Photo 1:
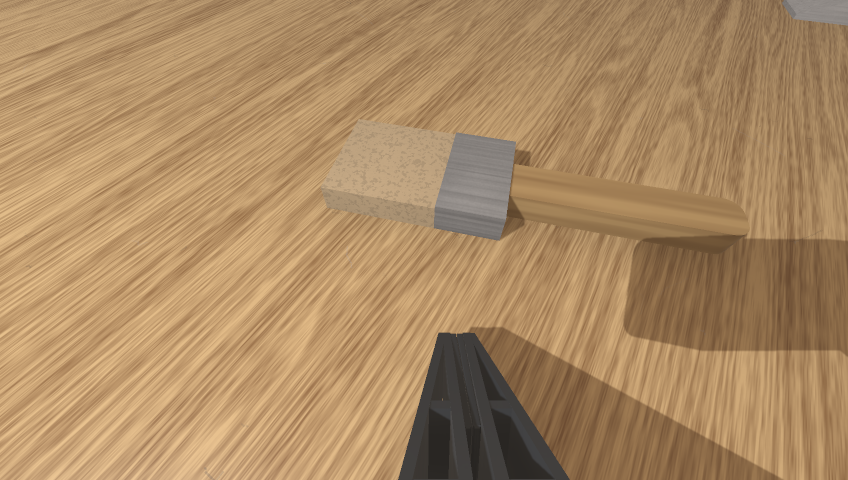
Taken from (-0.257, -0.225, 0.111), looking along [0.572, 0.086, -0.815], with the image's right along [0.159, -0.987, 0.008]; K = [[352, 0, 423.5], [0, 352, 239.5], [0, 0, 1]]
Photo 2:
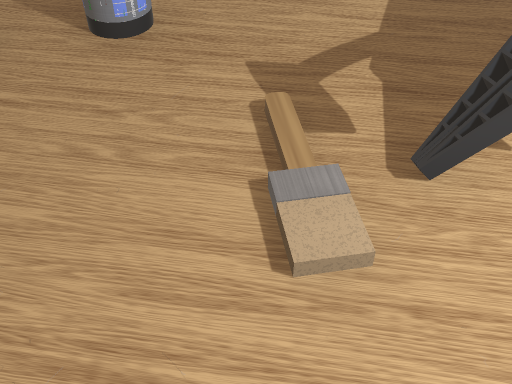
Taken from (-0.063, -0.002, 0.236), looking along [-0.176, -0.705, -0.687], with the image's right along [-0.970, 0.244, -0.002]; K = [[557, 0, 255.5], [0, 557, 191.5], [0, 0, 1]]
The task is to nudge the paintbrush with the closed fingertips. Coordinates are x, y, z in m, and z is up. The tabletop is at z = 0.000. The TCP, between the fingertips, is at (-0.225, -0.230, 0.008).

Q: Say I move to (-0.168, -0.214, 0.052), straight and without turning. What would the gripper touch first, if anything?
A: Nothing
